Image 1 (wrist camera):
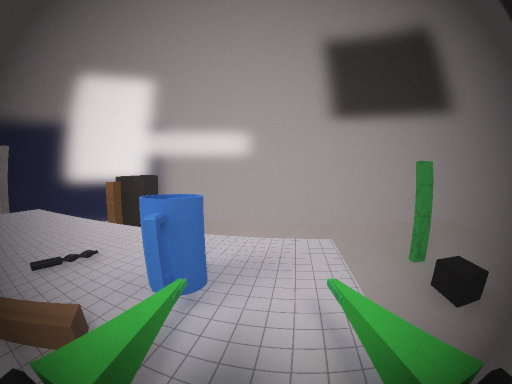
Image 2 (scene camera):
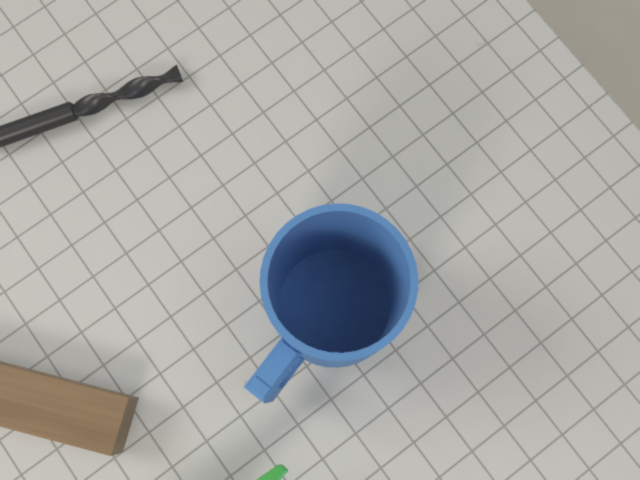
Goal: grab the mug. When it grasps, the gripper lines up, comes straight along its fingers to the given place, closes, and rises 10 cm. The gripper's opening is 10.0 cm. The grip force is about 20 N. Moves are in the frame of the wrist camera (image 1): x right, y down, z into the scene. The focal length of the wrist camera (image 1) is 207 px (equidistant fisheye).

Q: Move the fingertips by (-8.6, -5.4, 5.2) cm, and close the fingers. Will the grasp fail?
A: Yes

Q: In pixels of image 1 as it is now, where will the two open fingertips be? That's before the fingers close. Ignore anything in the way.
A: (125, 201) and (216, 202)

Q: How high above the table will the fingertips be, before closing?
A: 9.5 cm

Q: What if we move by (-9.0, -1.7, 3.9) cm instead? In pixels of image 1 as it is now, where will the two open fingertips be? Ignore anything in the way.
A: (117, 239) and (210, 246)

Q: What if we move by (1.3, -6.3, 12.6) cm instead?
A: (226, 192) and (305, 192)

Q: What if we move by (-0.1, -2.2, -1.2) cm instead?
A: (177, 258) and (334, 258)

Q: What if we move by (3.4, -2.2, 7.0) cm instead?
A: (241, 234) and (337, 232)

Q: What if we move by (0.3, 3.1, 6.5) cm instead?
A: (211, 283) and (307, 282)

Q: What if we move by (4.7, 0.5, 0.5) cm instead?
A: (252, 287) and (377, 277)

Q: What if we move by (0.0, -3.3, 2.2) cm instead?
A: (192, 231) and (320, 231)

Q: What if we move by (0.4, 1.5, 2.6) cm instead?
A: (202, 286) and (319, 285)
